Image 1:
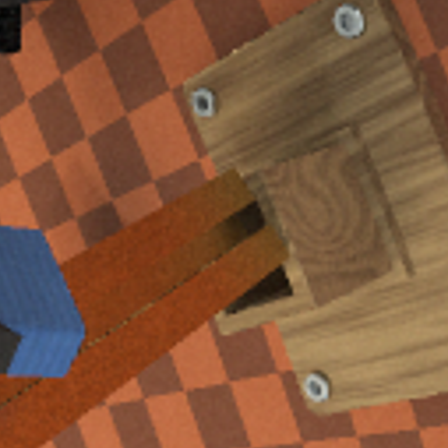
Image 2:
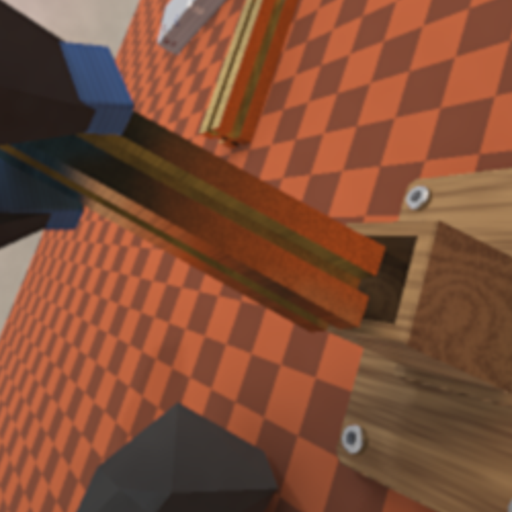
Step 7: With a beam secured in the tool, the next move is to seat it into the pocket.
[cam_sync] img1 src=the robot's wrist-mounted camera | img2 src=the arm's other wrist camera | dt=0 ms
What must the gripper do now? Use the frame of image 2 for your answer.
Tilt the beam's back end 4 deg down in the image and 13 deg closer to the camera, pivoting on its tip. Roll it 7 deg clockwise, as seen from its back end. Shift the beam 4 mm up in the image and 1 mm closer to the camera. Then slide it straight in.
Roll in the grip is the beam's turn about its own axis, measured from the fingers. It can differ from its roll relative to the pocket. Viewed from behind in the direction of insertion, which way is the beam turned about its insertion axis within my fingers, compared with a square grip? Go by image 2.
Clockwise
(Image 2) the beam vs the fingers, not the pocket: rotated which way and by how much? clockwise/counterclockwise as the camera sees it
clockwise, 27°
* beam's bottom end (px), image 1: (226, 233)
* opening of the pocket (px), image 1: (239, 257)
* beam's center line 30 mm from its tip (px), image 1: (114, 307)
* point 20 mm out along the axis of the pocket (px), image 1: (145, 296)
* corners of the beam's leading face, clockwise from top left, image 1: (164, 213), (234, 166), (291, 256), (218, 297)
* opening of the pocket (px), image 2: (371, 276)
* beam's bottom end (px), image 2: (346, 291)
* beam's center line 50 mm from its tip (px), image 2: (97, 154)
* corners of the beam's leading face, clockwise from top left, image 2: (335, 261), (385, 247), (358, 327), (310, 332)
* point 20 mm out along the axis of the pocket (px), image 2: (276, 231)
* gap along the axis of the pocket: 3 mm
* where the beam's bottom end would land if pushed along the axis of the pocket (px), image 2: (358, 297)
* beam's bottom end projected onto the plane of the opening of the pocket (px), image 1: (237, 229)
